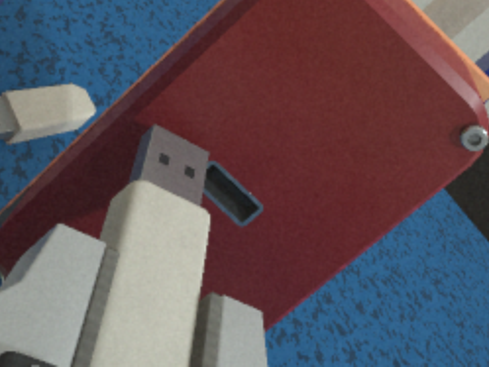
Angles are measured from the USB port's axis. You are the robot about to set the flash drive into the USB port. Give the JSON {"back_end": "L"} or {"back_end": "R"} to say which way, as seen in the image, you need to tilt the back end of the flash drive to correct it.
{"back_end": "L"}
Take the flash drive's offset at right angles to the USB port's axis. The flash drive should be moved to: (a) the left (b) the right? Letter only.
b
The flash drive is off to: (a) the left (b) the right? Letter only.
a
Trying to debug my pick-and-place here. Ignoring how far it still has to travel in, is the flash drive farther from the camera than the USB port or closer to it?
Closer
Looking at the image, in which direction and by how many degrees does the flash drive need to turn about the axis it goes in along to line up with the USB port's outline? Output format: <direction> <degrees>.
clockwise 4
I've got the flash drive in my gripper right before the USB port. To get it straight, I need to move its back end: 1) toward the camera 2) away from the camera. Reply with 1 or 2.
1
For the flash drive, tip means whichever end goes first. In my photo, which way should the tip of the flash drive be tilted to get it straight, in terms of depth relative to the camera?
Away from the camera
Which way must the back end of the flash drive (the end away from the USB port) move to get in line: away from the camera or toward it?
Toward it
